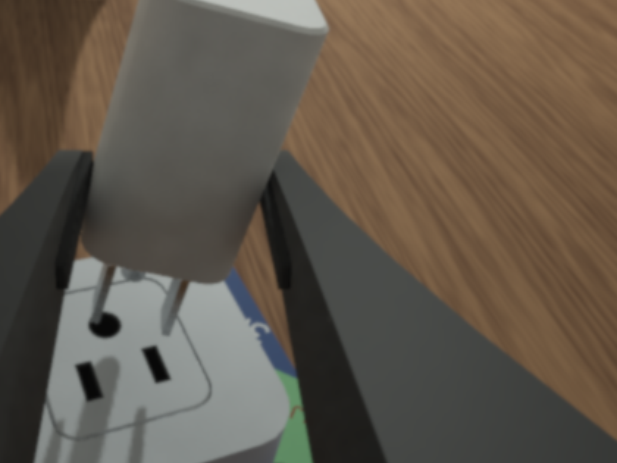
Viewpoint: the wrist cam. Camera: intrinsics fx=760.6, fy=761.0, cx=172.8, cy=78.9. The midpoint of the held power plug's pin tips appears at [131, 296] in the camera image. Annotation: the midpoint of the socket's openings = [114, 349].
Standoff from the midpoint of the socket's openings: 9 mm
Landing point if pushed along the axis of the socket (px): [126, 329]
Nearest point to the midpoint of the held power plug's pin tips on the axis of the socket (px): [118, 317]
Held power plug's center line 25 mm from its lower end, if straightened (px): [145, 192]

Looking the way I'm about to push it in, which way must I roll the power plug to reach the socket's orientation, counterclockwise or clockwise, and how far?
Counterclockwise, 21°.

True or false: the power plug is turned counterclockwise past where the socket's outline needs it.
False

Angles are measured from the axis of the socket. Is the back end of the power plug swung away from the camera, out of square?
Yes

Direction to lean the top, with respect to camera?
Toward the camera.

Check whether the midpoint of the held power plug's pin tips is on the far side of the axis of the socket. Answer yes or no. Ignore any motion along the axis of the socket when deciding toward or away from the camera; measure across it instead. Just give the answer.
Yes

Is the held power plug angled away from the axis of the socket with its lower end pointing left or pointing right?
Left

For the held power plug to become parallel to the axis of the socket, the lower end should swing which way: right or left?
Right

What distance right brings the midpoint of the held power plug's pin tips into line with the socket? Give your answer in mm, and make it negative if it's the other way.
-2
